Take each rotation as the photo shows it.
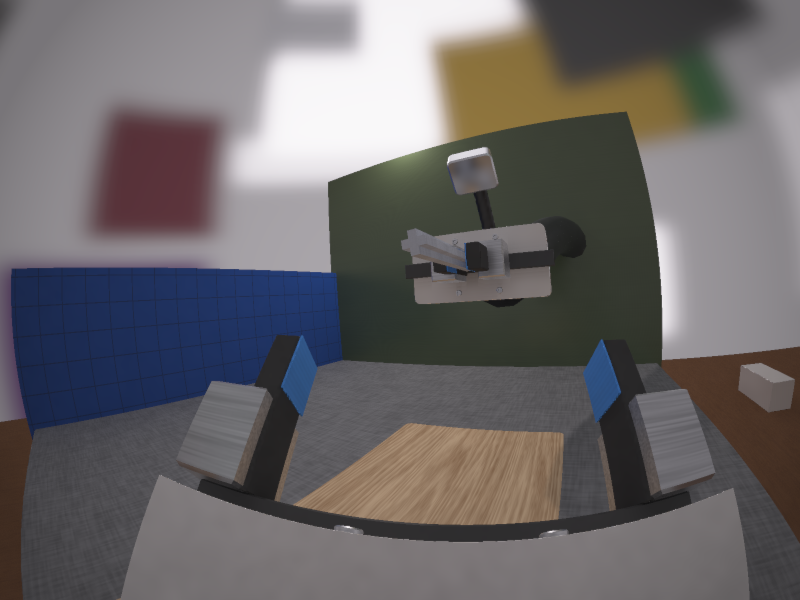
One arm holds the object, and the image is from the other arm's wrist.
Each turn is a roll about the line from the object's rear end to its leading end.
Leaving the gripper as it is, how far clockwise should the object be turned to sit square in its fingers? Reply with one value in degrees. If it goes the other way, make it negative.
+6.0

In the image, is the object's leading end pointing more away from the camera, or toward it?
toward
